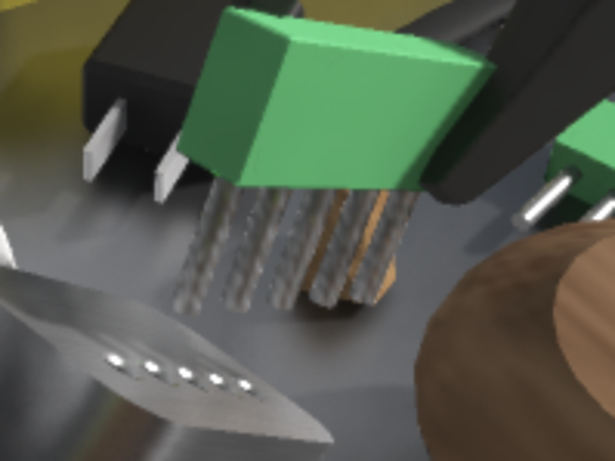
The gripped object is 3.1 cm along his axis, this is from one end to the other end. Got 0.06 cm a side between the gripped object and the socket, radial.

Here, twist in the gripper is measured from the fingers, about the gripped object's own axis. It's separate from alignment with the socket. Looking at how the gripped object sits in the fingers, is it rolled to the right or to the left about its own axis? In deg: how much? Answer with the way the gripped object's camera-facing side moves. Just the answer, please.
29° right

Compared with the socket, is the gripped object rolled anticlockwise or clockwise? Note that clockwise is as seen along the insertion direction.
Clockwise

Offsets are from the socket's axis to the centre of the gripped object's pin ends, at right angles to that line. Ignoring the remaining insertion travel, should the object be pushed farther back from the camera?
No.

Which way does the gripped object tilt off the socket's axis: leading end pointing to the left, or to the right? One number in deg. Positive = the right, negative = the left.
10

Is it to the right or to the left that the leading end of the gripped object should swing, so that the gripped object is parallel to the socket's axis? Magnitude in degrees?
10° left

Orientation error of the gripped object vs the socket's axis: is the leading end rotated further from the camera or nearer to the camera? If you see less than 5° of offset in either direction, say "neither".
Further

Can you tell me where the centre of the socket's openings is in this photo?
[191, 379]

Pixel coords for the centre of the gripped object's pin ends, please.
[278, 303]

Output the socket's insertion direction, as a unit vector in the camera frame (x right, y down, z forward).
[-0.50, 0.85, 0.16]

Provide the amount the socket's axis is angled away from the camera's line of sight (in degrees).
79

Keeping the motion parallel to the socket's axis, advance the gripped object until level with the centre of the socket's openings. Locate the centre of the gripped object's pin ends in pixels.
[223, 391]

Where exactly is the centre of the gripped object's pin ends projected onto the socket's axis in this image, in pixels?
[247, 289]
